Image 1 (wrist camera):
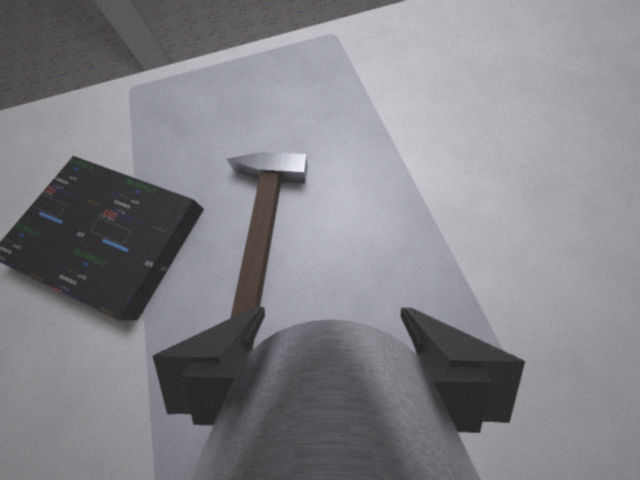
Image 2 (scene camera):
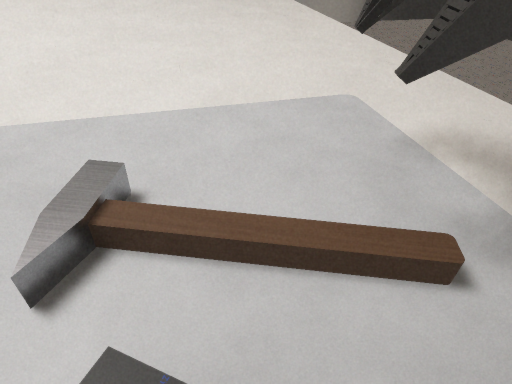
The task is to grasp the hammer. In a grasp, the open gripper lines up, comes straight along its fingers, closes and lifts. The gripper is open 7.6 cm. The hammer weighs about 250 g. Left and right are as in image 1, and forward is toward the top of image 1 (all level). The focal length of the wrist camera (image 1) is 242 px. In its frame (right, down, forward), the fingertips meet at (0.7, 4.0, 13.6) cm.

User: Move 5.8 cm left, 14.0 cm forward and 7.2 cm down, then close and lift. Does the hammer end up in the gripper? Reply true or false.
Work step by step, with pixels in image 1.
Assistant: Open fingertips: (238, 176) and (310, 174)
Their height above the table: 0.9 cm
Way in: clear.
The fingers overlap it by 1.2 cm from their tips.
Width at the pads: 5.3 cm
Once gripped, the pads press on it about 10° from head-on.
Weight: about 250 g
Center of mass: (272, 177)
The pads can hold that.
Answer: true
